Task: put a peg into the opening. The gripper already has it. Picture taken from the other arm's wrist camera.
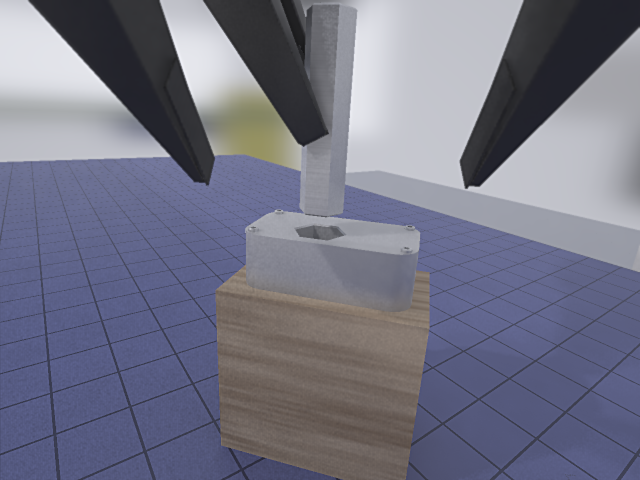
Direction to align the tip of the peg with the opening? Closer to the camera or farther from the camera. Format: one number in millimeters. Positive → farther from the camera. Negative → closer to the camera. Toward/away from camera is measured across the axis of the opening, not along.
0.0
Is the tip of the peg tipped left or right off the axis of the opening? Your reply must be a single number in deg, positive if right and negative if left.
0
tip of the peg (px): (320, 211)
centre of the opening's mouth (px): (319, 231)
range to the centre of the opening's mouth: 19.2 cm
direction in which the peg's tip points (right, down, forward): [-0.05, 0.95, 0.31]
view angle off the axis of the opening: 72 degrees
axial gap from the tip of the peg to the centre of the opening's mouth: 10.1 mm
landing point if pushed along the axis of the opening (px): (319, 231)
